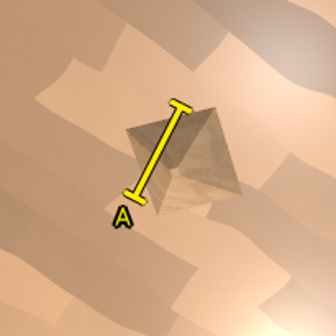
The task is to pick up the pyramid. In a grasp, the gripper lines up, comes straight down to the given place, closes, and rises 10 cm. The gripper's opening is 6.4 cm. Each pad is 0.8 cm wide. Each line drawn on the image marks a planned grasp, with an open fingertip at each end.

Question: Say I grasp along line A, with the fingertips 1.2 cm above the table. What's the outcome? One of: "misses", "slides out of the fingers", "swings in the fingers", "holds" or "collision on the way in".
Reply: slides out of the fingers
